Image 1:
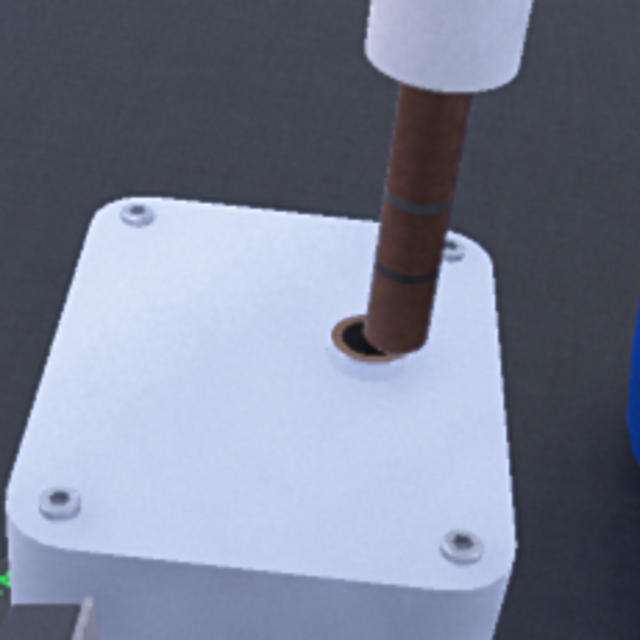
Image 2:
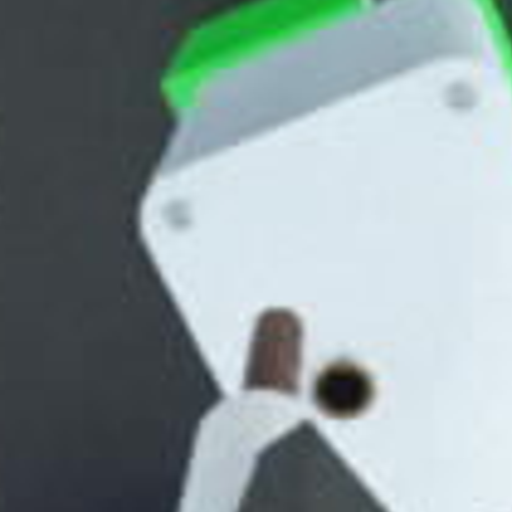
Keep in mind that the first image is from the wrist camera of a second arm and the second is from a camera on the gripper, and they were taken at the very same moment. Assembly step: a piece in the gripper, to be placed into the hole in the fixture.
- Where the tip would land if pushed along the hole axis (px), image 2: [284, 290]
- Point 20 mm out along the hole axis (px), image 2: [338, 466]
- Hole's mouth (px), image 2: [342, 390]
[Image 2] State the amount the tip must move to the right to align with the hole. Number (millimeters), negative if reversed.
9
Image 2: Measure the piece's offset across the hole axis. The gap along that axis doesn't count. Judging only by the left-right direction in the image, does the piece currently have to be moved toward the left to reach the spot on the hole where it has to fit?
No
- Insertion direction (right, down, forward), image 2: [-0.01, -0.29, 0.96]
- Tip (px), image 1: [394, 342]
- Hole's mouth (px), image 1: [371, 338]
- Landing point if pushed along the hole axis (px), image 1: [379, 430]
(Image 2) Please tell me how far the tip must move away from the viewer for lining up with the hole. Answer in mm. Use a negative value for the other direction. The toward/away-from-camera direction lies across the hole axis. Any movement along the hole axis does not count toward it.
13
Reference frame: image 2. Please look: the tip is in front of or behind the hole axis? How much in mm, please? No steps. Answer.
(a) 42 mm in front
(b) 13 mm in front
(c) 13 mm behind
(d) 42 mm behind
b
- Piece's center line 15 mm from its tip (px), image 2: [270, 382]
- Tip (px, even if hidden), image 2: [278, 327]
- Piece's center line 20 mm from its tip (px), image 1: [424, 161]
